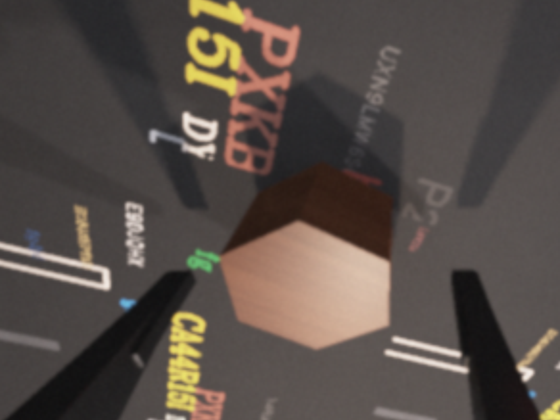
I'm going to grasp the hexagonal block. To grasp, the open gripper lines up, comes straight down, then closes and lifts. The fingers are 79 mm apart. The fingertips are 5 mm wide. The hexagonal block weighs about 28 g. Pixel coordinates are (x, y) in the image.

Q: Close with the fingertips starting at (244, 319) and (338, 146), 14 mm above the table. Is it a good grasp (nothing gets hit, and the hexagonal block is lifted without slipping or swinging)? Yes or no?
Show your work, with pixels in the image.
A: Way in: clear.
The fingers overlap it by 14 mm from their tips.
Width at the pads: 43 mm
Once gripped, the pads press on it head-on.
Weight: about 28 g
Center of mass: (319, 255), 11 mm horizontally from the middle of where it's gripped
The pads can hold that.
Answer: Yes
